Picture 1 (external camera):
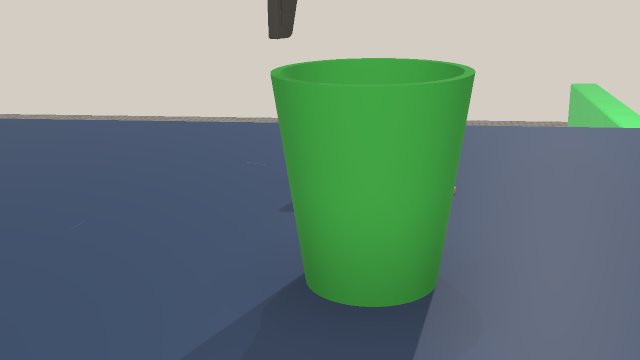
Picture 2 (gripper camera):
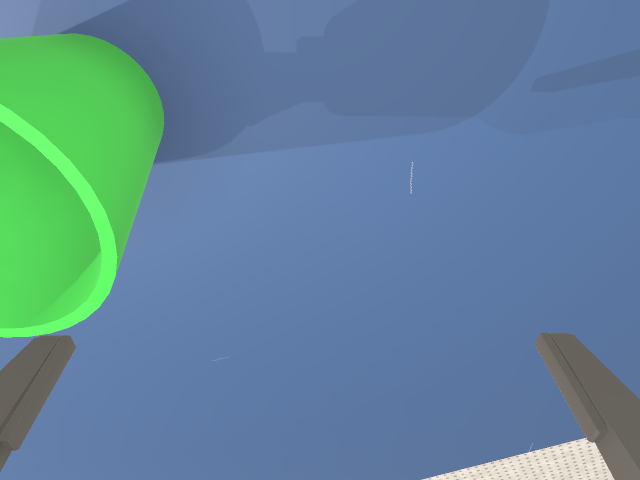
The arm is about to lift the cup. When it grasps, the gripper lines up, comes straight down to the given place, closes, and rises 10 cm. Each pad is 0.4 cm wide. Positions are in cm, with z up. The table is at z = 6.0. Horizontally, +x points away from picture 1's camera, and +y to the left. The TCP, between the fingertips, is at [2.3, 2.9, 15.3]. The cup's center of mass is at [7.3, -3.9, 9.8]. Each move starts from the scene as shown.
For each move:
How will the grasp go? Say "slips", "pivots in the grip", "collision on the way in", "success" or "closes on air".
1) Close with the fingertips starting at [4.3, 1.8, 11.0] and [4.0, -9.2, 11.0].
slips
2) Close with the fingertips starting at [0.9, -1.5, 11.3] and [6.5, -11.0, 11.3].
closes on air
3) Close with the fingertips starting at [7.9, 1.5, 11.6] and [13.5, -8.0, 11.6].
slips
